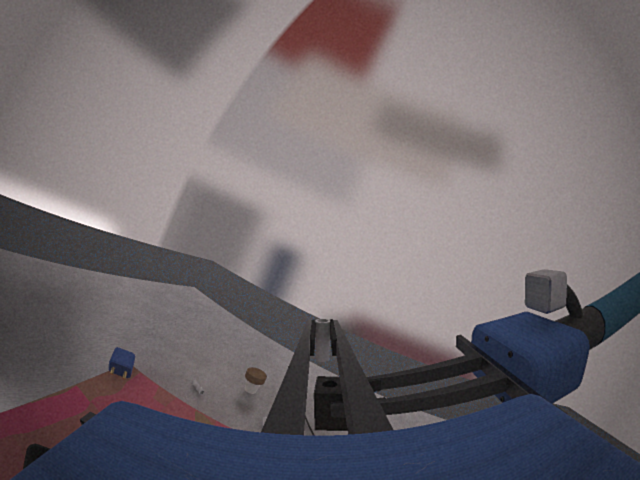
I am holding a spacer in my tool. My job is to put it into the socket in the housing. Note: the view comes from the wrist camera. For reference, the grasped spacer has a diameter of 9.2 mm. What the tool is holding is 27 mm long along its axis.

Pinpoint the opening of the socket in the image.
[329, 383]
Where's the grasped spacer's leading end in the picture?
[322, 359]
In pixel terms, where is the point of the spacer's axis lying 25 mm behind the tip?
[322, 323]
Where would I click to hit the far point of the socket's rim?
[329, 379]
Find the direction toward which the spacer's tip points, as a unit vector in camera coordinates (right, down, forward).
[0.00, 1.00, -0.02]
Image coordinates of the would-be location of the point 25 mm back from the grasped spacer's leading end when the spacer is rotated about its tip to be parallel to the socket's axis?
[322, 323]
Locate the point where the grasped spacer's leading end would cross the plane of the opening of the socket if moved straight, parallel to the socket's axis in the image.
[322, 382]
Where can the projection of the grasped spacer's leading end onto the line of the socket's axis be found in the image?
[329, 359]
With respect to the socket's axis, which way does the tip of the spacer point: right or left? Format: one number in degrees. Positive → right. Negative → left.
0
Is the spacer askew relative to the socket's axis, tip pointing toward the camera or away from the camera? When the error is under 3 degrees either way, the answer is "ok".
ok
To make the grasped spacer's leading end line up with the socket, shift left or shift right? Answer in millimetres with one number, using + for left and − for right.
-4.8
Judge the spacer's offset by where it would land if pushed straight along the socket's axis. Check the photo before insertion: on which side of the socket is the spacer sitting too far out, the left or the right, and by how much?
The left, 4.8 mm
